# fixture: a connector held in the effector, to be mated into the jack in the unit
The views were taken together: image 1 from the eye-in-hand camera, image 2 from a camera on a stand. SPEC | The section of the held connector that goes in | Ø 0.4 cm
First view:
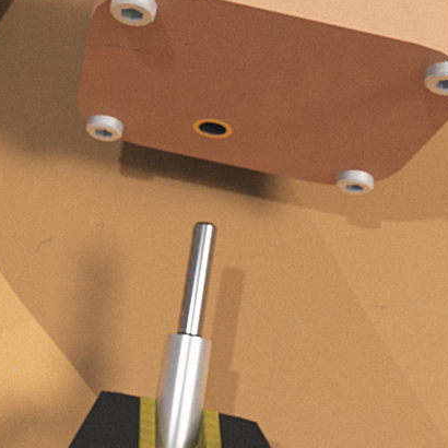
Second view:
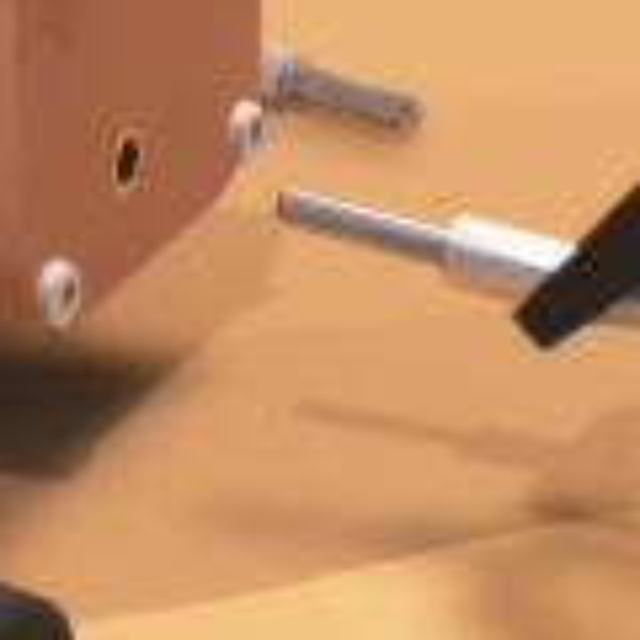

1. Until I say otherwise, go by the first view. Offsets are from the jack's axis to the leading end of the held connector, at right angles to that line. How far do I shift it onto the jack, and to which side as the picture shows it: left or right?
1.2 mm to the left
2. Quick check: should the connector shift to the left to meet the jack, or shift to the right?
It should shift to the left.
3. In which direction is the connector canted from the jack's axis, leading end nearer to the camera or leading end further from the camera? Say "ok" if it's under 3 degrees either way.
Nearer
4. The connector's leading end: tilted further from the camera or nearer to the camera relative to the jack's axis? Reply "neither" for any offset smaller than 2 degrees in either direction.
Nearer
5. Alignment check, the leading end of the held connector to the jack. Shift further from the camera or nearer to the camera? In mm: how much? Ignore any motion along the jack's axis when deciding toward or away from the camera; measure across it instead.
2.9 mm nearer
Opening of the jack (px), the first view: (212, 128)
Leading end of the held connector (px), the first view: (205, 224)
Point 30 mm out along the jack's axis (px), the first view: (185, 305)
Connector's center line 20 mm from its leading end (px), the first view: (186, 352)
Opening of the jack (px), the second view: (127, 161)
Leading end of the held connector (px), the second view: (281, 203)
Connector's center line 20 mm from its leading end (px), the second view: (474, 256)
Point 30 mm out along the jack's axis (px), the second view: (413, 205)
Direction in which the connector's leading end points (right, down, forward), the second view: [-0.88, -0.28, 0.37]
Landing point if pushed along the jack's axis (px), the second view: (134, 180)
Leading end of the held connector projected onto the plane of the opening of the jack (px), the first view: (218, 137)
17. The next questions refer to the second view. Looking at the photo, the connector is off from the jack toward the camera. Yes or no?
No
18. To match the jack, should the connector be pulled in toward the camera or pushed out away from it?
Pulled in
